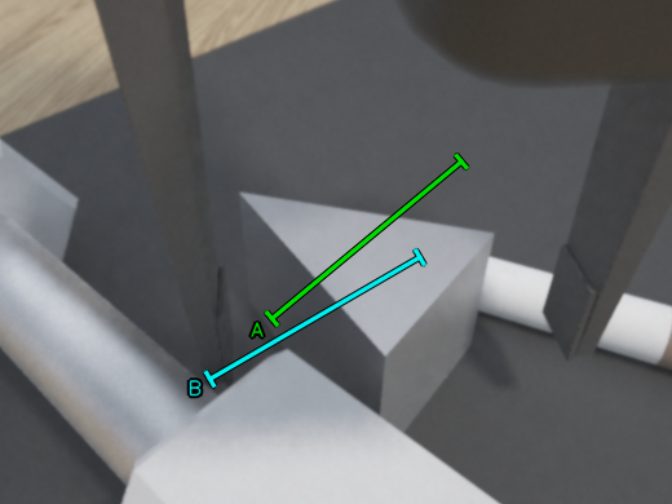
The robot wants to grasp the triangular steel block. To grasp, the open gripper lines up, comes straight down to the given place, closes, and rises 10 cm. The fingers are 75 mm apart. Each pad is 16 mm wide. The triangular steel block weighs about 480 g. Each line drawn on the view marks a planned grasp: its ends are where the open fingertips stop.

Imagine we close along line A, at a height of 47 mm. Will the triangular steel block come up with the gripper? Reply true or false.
false
